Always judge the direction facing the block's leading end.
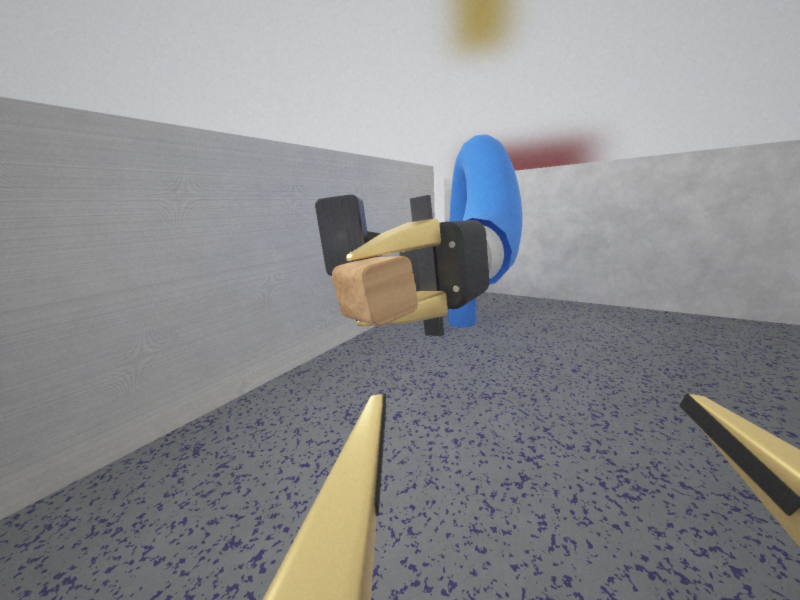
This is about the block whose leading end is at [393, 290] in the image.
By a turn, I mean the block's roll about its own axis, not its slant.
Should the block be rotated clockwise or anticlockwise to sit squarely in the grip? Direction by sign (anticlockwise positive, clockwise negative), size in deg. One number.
-5
